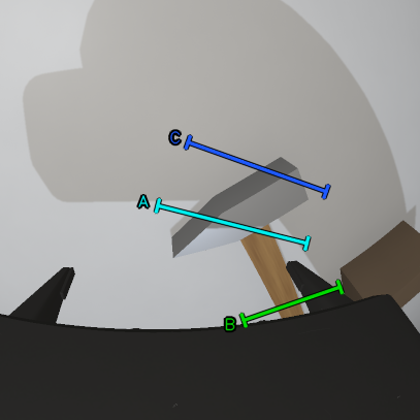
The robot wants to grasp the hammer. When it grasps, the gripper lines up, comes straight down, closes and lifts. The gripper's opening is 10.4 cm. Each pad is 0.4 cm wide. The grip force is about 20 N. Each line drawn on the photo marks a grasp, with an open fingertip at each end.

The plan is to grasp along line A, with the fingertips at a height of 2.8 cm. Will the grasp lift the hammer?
No
